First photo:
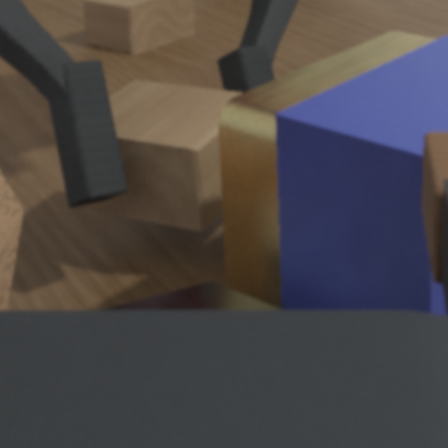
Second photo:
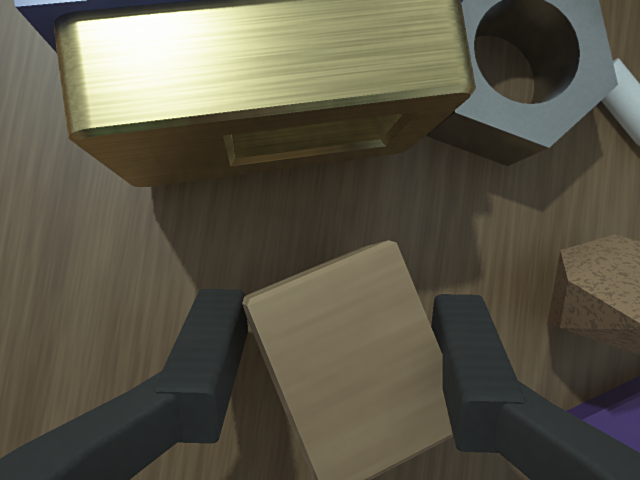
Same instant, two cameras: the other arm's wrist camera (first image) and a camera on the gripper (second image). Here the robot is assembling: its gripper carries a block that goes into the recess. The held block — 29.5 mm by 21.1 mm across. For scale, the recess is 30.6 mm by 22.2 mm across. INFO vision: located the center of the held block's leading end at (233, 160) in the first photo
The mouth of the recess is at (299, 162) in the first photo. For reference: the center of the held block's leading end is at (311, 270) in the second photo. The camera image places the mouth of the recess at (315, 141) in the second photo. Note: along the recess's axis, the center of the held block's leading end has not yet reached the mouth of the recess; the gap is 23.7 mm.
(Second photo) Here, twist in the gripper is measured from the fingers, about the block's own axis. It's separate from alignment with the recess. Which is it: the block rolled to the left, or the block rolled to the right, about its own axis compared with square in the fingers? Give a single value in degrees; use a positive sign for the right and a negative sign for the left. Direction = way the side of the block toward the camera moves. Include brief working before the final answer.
Across its leading end, its midline runs from (246, 297) to (373, 244)
Square in the fingers, that would run from (247, 296) to (376, 243)
So it's rolled about 15° to the right
Answer: 15
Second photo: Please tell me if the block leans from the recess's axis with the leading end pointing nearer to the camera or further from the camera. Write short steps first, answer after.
If it were straight, the block would be seen about 90° from end-on
It's seen about 92° from end-on
Its tail end leans 92 - 90 = 2° further from the camera, so its leading end points nearer to the camera
Answer: Nearer
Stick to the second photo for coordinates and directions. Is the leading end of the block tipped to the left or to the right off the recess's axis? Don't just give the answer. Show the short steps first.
Leading end at (311, 270)
30 mm back along its center line: (369, 411)
If it were straight, that would be at (335, 422)
The difference has a component of 35.6 px to the right
At about 5.11 px/mm, that's 35.6 / 5.11 = 7.0 mm
Its tail end leans asin(7.0 / 30) = 13° that way, so its leading end points to the left
Answer: Left
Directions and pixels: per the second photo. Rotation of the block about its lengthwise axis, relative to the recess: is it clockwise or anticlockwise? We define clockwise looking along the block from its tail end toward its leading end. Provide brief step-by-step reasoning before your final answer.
Across its leading end, its midline runs from (246, 297) to (373, 244)
Matched to the recess, that would run from (246, 297) to (375, 243)
So it's rolled about 5° clockwise
Answer: Clockwise
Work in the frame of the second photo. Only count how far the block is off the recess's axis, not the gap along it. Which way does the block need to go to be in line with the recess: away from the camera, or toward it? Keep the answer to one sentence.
It needs to go toward the camera.
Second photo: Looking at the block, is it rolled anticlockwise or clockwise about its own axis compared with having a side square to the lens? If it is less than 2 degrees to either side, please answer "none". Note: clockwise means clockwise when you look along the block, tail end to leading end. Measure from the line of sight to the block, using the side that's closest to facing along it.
Clockwise
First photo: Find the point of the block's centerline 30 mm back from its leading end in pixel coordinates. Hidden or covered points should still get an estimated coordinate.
(129, 144)
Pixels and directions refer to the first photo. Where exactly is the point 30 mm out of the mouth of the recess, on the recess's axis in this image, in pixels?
(201, 131)
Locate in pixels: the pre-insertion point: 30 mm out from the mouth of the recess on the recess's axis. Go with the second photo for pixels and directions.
(340, 300)
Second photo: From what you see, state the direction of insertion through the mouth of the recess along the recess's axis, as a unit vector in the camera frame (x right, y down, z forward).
[-0.15, -0.99, 0.05]
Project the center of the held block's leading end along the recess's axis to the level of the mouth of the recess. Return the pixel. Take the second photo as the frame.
(293, 152)
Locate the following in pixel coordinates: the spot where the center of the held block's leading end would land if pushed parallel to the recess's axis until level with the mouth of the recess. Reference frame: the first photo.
(310, 186)
